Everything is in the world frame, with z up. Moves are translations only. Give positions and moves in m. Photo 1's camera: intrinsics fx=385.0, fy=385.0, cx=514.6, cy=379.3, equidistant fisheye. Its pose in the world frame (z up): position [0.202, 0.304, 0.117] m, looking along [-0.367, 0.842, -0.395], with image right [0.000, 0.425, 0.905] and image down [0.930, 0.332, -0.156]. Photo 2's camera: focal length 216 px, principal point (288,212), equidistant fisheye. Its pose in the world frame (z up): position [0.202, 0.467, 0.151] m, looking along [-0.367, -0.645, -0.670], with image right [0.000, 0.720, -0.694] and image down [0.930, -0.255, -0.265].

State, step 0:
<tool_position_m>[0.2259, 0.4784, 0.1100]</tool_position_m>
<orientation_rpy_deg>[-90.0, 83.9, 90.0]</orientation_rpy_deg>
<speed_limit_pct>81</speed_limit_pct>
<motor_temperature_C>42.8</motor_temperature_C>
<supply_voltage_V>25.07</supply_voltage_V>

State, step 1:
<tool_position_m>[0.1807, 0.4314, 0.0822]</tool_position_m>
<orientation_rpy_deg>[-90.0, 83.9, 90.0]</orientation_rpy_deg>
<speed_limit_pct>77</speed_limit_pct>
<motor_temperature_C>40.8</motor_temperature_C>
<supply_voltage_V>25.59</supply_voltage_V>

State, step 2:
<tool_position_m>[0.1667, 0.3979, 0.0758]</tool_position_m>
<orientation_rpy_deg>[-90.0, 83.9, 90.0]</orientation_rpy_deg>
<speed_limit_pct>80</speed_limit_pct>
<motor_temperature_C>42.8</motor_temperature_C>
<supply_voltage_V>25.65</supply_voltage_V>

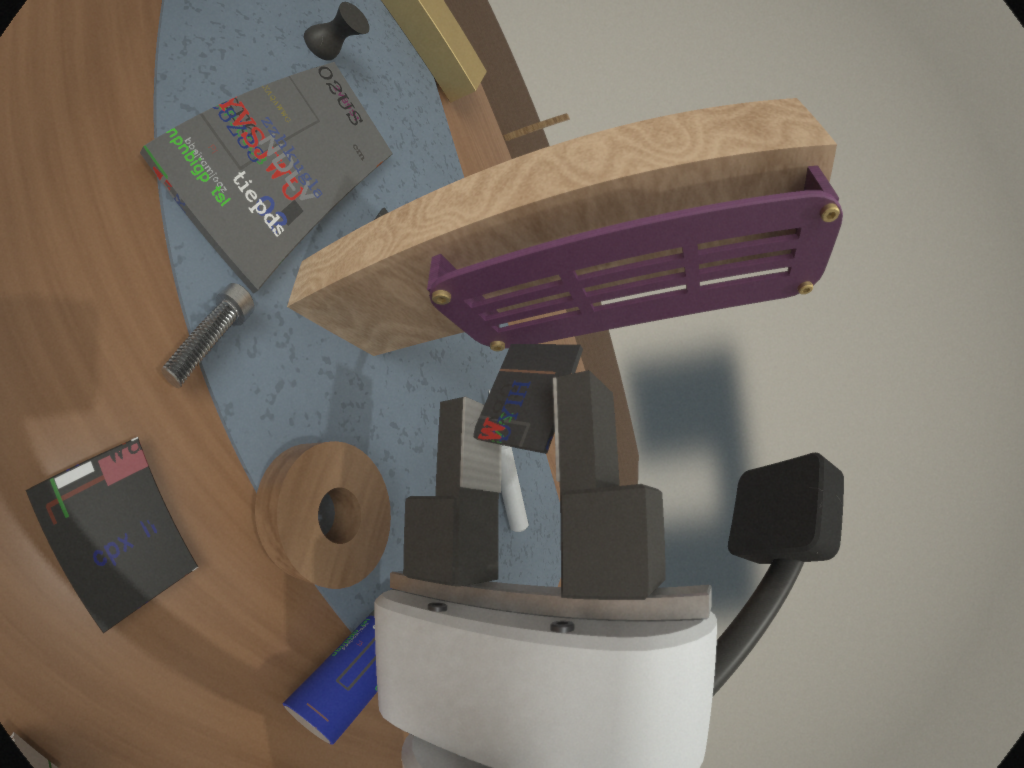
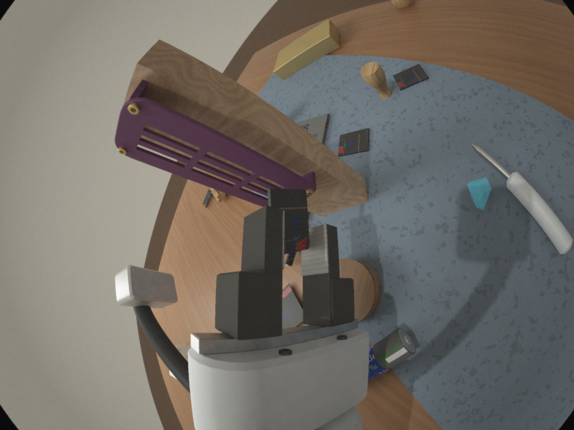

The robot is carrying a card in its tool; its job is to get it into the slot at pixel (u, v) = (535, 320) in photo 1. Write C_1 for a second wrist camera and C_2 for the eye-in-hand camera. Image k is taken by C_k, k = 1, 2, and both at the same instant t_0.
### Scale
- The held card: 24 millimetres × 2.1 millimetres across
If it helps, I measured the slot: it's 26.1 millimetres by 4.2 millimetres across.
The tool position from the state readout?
[0.1667, 0.3979, 0.0758]
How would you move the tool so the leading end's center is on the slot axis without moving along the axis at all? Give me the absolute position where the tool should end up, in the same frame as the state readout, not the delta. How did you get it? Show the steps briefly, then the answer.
Now at [0.1667, 0.3979, 0.0758]
Move by [0.0000, -0.0078, 0.0002]
x: 0.1667 + 0.0000 = 0.1667
y: 0.3979 - 0.0078 = 0.3901
z: 0.0758 + 0.0002 = 0.0760
So: [0.1667, 0.3901, 0.0760]
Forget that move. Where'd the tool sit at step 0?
[0.2259, 0.4784, 0.1100]
